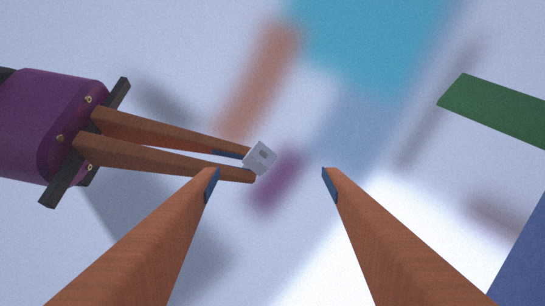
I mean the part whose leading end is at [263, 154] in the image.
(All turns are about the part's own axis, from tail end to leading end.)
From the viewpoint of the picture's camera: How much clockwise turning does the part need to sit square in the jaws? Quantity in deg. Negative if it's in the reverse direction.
-18
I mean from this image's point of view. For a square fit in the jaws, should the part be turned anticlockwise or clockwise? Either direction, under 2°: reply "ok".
anticlockwise
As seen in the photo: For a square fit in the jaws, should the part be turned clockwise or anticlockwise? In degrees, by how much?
anticlockwise, 18°
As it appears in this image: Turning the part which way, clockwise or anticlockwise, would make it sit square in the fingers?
anticlockwise
